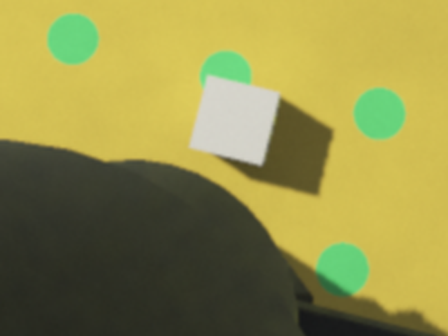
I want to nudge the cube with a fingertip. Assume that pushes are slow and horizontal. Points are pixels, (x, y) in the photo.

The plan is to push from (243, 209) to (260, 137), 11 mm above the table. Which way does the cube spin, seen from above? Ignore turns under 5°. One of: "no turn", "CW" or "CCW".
CCW
